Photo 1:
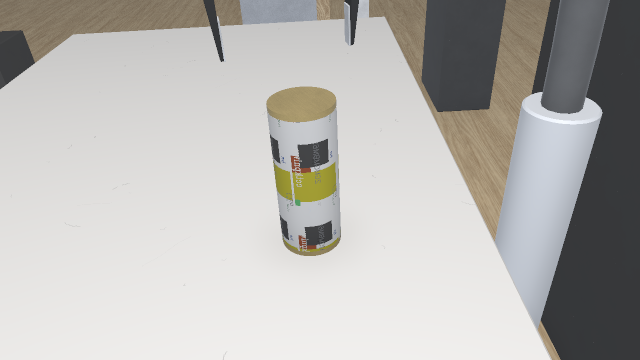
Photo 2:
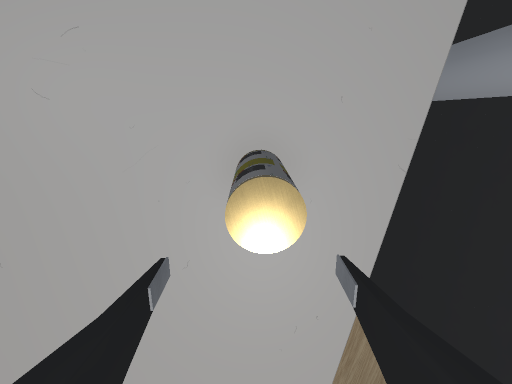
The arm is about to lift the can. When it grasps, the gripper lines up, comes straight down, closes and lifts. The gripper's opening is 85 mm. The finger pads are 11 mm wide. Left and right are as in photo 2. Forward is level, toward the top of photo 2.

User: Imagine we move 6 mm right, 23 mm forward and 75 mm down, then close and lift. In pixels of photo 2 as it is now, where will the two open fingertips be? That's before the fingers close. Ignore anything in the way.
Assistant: [203, 186] and [318, 185]

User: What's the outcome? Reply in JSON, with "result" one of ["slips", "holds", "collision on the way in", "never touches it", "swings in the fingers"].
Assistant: {"result": "holds"}
